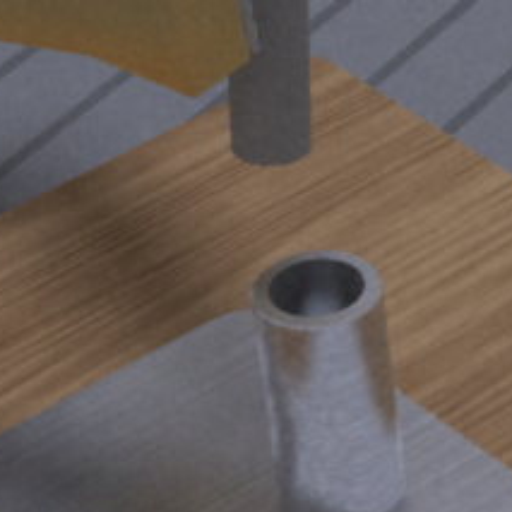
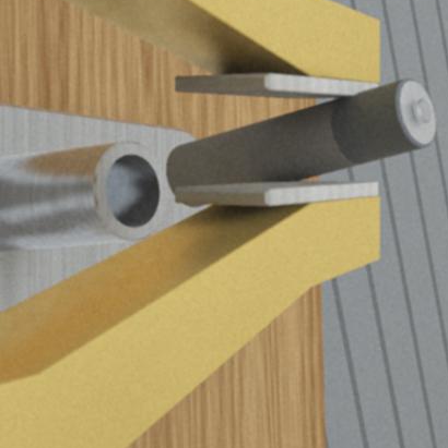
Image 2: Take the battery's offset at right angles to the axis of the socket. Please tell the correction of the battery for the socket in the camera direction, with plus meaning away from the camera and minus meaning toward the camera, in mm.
+7 mm

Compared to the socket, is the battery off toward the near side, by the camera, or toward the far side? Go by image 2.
Toward the near side, 7 mm.

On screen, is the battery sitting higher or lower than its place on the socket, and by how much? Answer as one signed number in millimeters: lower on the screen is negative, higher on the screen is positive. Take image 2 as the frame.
+1 mm

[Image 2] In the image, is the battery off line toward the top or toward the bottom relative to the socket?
Toward the top

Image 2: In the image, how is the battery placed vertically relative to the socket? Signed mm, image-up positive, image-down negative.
+1 mm

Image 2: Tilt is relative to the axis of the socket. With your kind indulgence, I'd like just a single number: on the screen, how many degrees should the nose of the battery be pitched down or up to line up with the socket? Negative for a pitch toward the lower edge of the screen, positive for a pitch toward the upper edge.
+7°

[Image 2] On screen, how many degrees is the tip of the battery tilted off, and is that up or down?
7°, down

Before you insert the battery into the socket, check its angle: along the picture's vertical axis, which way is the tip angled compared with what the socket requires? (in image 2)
Down
